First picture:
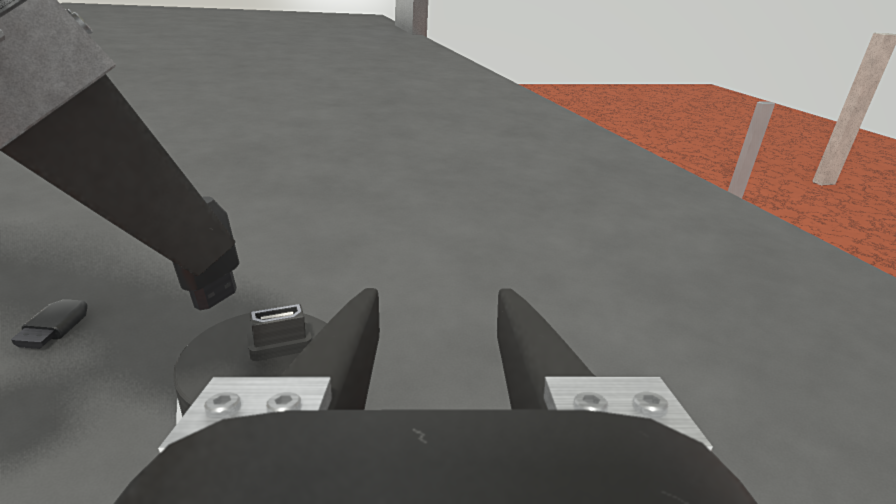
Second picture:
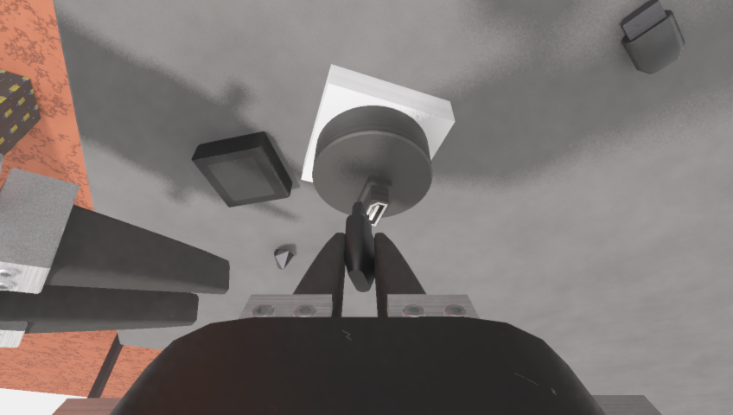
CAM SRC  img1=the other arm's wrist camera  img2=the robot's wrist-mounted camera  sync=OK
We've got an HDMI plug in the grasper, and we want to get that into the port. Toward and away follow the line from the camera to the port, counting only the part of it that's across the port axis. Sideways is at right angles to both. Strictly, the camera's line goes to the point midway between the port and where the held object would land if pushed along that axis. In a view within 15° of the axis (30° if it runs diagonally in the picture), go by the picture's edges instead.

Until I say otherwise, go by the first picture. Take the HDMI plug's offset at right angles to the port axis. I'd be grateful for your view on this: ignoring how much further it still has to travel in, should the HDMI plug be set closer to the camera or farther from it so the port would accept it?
farther
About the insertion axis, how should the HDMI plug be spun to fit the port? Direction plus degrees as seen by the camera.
CW 35.7°
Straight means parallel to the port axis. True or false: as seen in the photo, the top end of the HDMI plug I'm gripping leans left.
True
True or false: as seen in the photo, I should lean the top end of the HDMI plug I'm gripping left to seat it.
False
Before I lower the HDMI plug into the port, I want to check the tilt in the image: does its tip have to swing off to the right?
No
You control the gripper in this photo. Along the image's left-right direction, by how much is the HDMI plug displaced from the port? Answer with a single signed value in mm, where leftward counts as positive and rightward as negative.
+18 mm
